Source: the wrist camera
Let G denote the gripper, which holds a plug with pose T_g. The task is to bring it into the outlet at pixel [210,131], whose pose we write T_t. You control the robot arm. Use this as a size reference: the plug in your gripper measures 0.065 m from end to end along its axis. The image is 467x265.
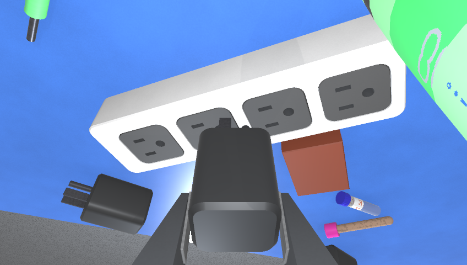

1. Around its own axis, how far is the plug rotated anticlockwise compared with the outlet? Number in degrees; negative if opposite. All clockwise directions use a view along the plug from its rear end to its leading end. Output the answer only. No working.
-21.4
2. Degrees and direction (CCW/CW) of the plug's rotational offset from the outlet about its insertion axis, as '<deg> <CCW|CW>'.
21.4 CW
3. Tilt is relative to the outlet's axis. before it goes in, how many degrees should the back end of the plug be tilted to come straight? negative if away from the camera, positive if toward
-8.9°
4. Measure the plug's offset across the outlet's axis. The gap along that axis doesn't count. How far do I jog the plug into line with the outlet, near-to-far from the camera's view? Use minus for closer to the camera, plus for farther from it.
+7.1 mm
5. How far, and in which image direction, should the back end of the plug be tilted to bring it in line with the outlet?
1.8° to the left
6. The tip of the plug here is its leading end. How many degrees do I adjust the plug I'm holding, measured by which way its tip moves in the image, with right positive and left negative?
1.8°
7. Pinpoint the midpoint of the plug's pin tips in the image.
(234,128)
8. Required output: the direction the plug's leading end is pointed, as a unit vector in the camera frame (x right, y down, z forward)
[0.00, -0.61, 0.79]
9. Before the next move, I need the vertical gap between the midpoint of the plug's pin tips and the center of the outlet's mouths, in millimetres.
2.4
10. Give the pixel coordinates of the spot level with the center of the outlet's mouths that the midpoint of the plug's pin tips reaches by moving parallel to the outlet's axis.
(235,125)
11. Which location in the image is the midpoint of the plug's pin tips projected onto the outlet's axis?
(210,134)
